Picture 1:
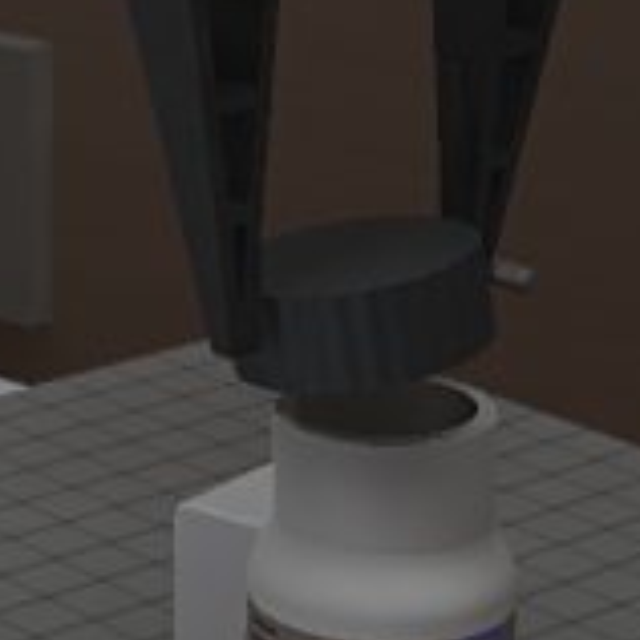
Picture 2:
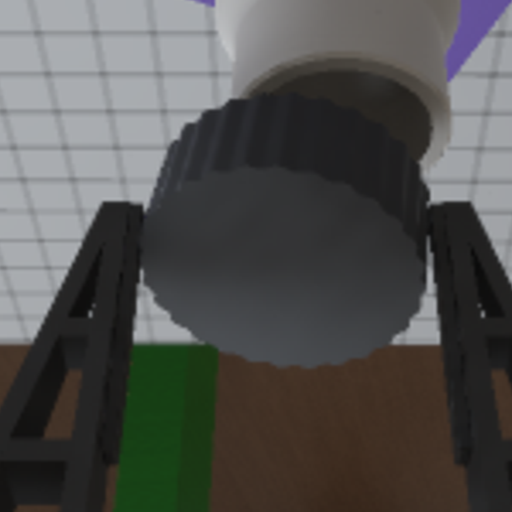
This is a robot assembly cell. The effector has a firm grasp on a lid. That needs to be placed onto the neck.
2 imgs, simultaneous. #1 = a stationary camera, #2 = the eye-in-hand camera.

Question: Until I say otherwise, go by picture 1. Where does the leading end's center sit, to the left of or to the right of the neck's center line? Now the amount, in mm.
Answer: 3.3 mm left
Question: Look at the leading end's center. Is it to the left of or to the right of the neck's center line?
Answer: left
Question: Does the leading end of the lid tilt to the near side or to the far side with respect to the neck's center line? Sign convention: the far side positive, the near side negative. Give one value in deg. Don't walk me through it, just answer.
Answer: 0
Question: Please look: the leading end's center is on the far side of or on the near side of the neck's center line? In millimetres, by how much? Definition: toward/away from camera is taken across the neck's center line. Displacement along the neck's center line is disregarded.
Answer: 6.0 mm to the near side
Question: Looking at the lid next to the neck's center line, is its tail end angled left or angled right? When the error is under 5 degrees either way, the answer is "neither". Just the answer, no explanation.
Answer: left
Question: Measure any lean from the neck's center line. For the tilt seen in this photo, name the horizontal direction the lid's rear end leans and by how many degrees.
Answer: Left, 10°
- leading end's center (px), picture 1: (364, 349)
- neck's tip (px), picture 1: (386, 404)
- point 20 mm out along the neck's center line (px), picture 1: (390, 271)
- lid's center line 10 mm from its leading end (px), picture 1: (353, 282)
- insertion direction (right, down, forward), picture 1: [0.01, 0.97, 0.24]
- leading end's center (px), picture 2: (293, 199)
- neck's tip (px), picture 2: (340, 135)
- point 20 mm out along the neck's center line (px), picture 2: (343, 249)
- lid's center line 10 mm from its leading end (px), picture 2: (283, 252)
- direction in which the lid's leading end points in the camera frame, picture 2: [0.13, -0.64, 0.76]
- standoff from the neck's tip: 10.2 mm
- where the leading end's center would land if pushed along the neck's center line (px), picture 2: (294, 143)
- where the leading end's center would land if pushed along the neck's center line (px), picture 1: (362, 417)
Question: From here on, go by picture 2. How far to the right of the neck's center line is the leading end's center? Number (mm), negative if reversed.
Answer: -6.6
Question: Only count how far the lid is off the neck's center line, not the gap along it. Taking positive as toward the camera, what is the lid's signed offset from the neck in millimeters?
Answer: -1.7 mm
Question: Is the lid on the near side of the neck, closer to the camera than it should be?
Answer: No
